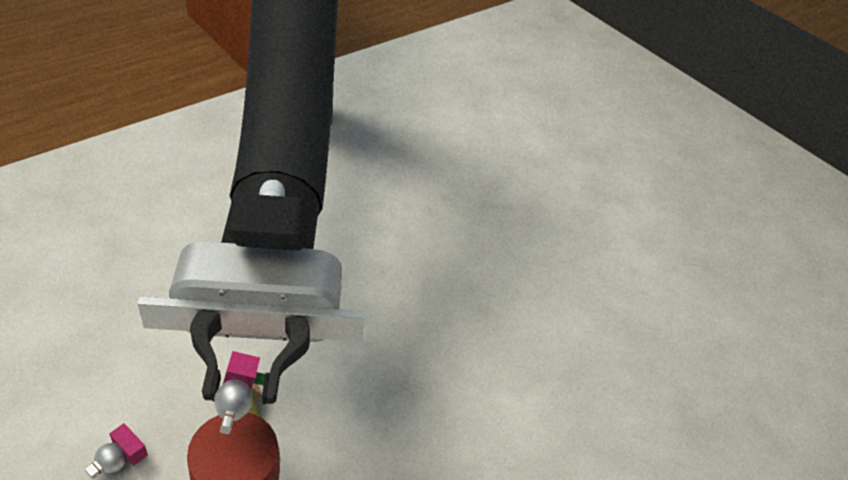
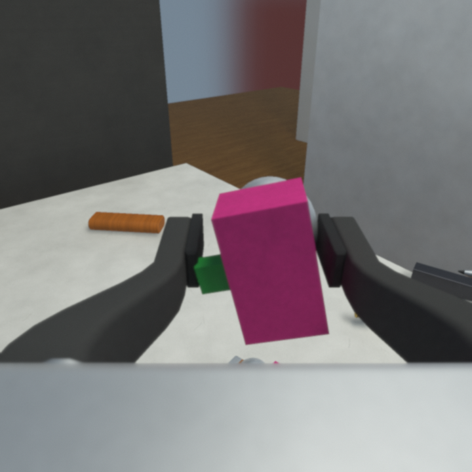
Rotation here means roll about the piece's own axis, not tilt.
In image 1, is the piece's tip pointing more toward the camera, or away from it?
toward

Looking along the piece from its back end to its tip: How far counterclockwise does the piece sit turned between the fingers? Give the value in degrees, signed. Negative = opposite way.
13

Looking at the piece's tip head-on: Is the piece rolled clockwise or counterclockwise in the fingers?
clockwise
